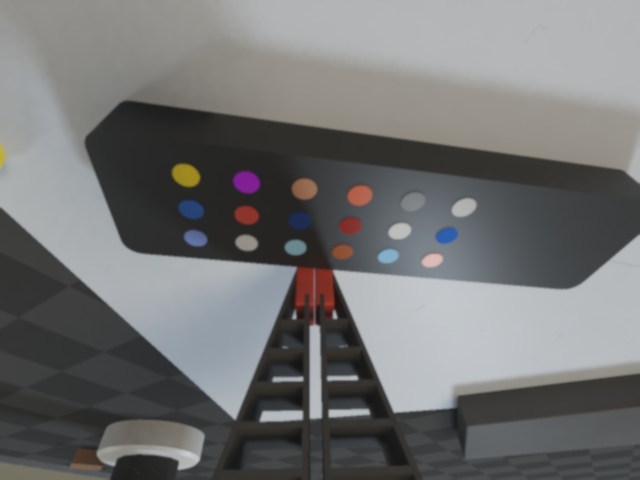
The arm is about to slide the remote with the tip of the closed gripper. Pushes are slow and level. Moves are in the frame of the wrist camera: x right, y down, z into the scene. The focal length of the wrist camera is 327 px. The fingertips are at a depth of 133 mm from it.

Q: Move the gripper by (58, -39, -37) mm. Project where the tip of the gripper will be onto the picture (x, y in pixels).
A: (508, 145)

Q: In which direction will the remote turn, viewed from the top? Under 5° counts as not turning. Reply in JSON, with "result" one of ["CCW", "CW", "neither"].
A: {"result": "CCW"}

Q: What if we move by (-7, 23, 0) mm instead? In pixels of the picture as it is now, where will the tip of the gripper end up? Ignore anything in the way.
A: (297, 324)
